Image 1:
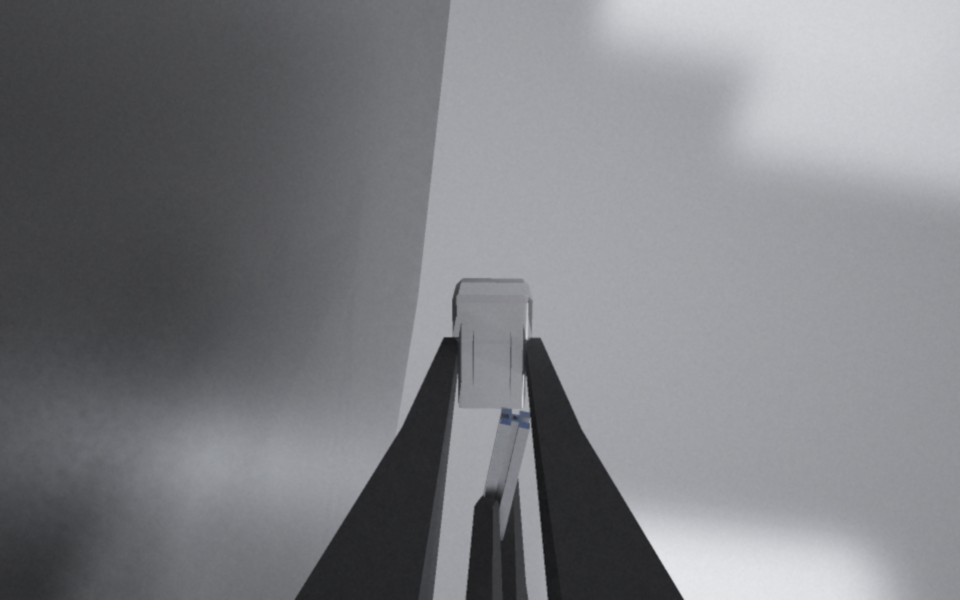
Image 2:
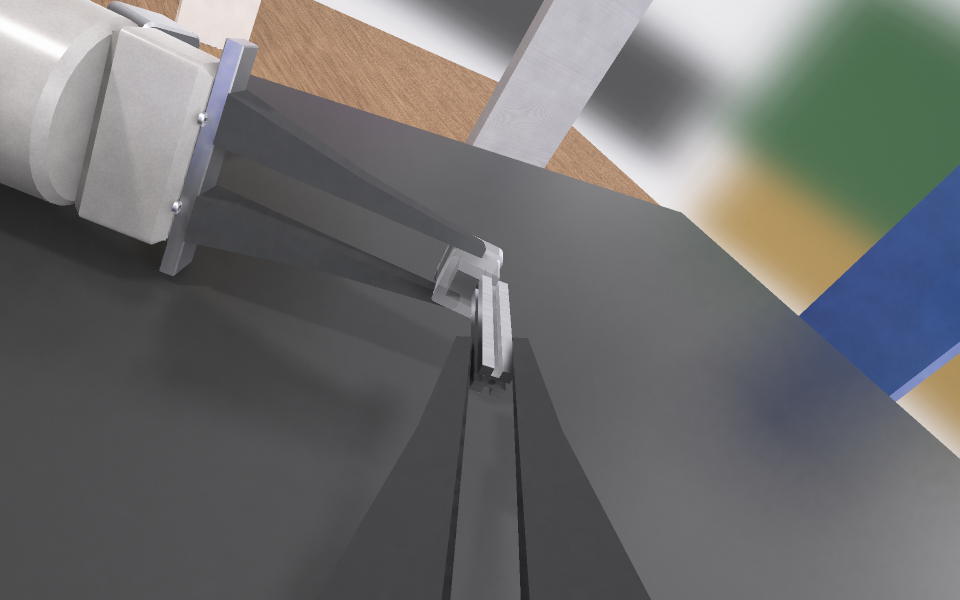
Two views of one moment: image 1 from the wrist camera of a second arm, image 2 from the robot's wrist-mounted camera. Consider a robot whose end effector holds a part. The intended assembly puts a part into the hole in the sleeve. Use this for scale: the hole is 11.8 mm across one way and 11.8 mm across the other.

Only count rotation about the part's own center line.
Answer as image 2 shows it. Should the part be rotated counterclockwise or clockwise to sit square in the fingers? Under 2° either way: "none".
Counterclockwise
